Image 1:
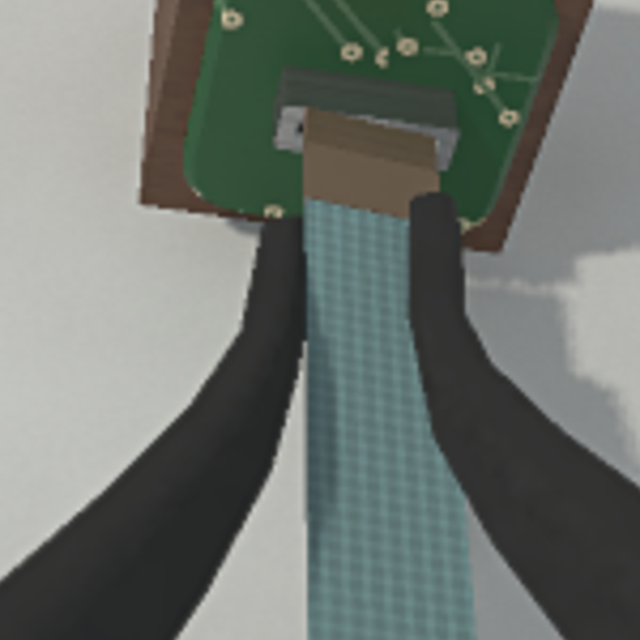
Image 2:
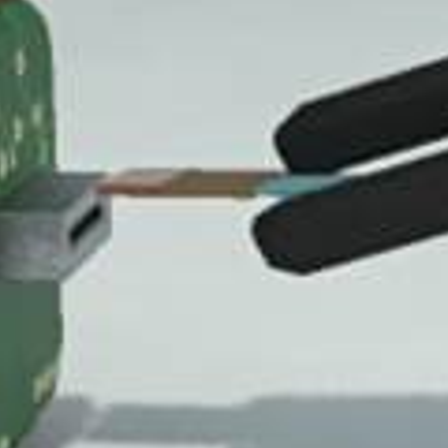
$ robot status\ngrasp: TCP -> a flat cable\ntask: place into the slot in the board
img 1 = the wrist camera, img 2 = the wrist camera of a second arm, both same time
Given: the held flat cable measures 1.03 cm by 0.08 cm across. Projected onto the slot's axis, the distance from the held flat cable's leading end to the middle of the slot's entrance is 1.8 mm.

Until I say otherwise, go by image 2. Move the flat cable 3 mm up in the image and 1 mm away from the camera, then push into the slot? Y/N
No. That move goes the wrong way. Roll the flat cable 6 deg counterclockwise, as seen from its back end. Shift the flat cable 3 mm down in the image and 1 mm away from the camera. Then push it straight in.
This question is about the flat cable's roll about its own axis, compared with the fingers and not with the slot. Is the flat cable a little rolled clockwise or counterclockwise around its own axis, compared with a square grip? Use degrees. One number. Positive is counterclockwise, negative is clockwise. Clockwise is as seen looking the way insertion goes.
-29
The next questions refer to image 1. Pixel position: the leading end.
(369, 125)
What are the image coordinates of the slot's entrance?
(366, 139)
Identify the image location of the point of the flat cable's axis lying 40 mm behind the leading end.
(389, 552)
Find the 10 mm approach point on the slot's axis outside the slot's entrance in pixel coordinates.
(371, 227)
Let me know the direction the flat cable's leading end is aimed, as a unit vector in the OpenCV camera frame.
[-0.05, -0.58, 0.81]
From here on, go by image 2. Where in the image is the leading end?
(113, 181)
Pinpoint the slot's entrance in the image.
(88, 225)
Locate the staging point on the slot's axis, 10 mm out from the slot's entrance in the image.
(242, 227)
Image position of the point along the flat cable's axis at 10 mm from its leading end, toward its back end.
(268, 184)
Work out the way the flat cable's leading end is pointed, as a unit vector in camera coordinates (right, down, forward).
[-0.95, -0.02, 0.30]
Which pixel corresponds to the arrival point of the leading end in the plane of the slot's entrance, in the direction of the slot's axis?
(85, 181)
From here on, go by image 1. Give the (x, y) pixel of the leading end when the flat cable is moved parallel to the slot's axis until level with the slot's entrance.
(368, 109)
